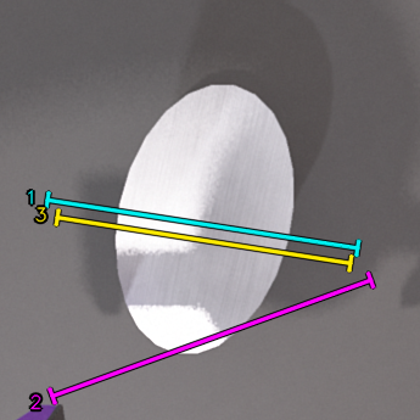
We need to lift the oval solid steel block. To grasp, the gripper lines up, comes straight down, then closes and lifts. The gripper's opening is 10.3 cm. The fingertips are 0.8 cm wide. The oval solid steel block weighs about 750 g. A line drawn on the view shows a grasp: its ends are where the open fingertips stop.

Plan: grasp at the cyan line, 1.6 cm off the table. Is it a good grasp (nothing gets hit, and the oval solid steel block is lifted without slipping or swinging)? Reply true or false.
true
